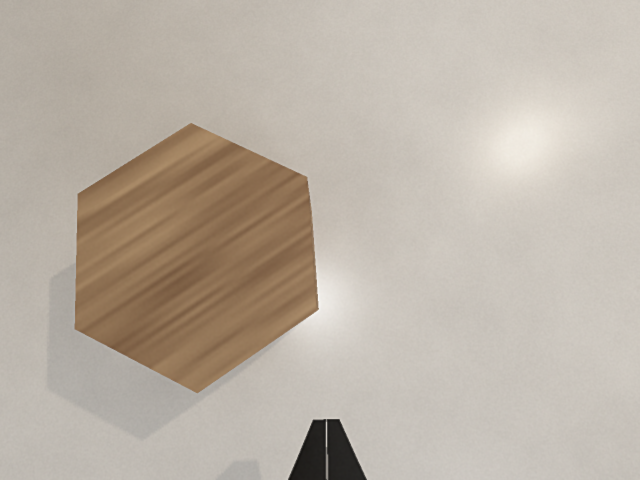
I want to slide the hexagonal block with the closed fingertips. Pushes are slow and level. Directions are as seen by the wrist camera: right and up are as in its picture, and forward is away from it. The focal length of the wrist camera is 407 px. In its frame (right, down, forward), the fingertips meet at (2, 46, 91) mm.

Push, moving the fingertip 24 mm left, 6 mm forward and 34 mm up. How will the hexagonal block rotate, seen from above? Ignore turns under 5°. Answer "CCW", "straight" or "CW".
straight

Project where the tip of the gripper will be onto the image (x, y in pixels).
(227, 293)

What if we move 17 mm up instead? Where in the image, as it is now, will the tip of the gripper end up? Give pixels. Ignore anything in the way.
(326, 372)
